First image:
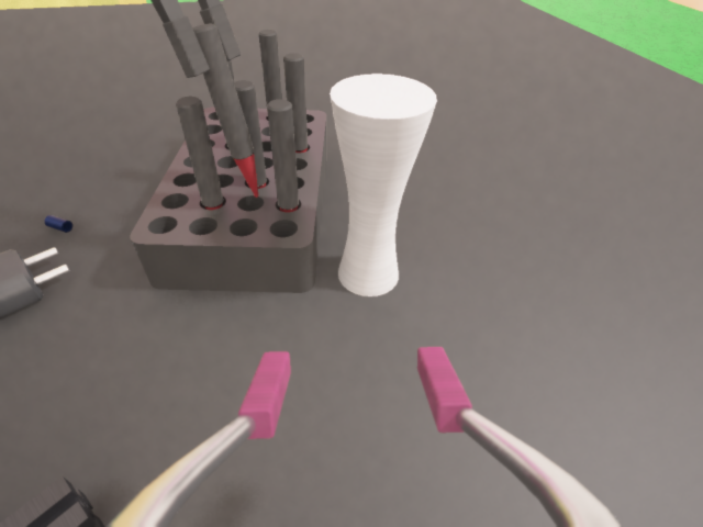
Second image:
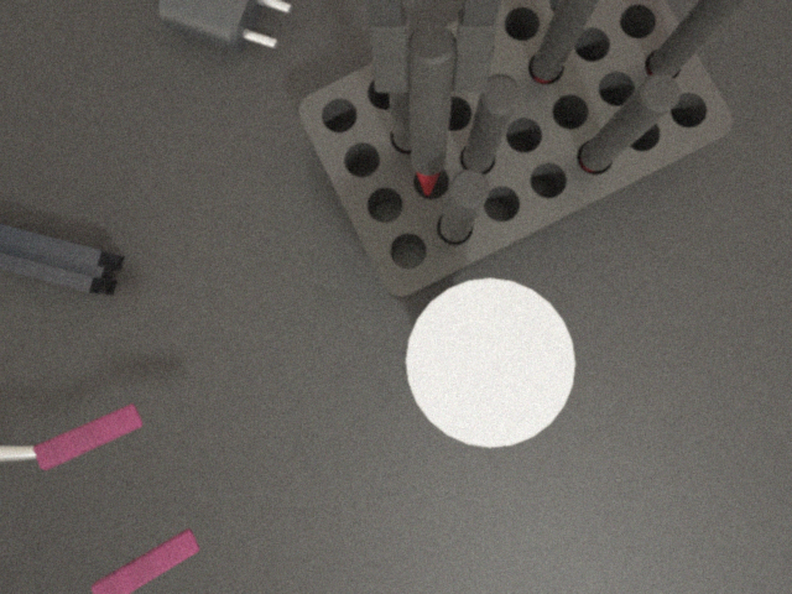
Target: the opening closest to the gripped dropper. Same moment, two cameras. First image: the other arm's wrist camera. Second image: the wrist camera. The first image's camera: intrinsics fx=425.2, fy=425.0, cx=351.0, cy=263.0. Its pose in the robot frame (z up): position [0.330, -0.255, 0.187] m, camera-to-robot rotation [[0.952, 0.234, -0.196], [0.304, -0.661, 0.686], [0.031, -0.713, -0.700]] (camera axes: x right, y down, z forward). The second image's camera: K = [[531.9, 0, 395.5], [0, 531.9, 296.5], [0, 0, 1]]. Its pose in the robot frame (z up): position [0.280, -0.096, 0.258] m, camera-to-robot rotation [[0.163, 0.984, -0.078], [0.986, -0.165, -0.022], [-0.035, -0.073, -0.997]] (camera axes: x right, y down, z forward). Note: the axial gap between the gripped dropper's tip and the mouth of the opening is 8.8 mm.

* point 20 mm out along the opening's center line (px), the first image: (245, 173)
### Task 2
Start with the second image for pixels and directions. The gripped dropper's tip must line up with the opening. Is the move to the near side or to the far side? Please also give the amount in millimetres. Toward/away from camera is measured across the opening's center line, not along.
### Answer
far side, 7 mm
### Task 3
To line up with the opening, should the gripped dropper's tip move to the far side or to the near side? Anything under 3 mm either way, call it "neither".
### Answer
far side
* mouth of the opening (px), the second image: (431, 181)
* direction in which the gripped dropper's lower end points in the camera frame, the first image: [0.14, 0.76, 0.64]
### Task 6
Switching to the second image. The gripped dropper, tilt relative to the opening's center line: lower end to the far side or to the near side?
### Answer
near side
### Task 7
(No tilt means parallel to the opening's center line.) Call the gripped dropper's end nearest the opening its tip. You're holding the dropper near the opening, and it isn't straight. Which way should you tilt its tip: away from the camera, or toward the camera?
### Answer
away
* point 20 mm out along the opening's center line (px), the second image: (432, 166)
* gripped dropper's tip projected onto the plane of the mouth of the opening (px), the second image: (427, 198)
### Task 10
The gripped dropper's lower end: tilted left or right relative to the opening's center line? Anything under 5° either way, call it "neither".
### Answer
neither
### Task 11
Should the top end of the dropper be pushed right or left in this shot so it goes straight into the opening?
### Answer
Right.
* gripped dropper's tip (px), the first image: (256, 195)
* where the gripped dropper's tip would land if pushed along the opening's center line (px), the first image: (258, 208)
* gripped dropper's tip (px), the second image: (427, 192)
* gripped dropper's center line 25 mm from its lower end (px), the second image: (428, 162)
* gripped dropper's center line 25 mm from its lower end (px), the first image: (243, 155)
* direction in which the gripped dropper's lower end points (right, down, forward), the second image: [0.04, 0.26, 0.97]
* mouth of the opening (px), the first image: (250, 203)
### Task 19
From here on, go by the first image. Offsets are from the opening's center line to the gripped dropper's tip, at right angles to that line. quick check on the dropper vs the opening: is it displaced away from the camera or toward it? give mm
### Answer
toward the camera, 6 mm
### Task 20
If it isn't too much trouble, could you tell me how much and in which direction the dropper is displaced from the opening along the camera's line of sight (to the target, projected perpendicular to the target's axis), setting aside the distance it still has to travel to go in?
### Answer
6 mm toward the camera
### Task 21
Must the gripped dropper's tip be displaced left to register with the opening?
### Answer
yes
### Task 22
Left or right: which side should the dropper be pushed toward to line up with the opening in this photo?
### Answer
left
